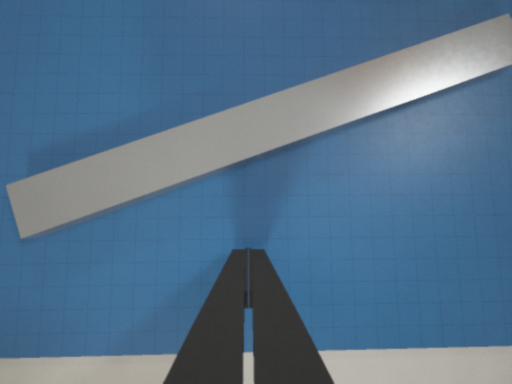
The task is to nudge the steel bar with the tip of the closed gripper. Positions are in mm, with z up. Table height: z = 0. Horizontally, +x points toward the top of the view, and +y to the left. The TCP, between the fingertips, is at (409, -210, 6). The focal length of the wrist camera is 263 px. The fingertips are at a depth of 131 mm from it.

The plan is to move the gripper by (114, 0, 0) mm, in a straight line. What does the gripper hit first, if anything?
The steel bar
